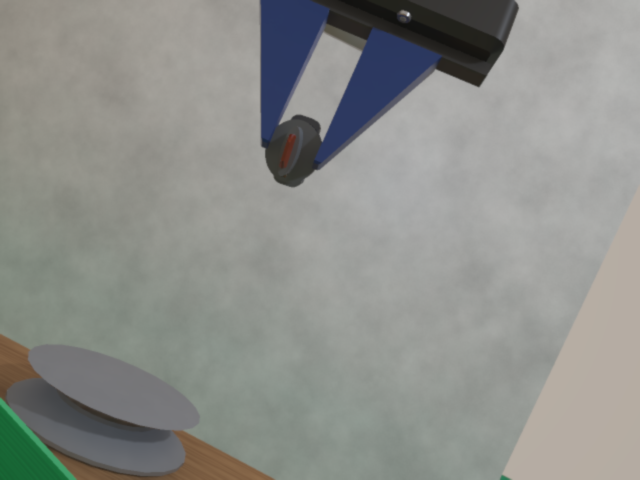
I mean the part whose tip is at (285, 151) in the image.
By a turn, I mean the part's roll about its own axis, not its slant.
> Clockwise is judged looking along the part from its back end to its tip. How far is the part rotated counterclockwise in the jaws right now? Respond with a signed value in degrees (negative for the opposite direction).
-4
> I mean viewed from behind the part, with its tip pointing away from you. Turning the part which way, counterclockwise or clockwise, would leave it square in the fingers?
counterclockwise
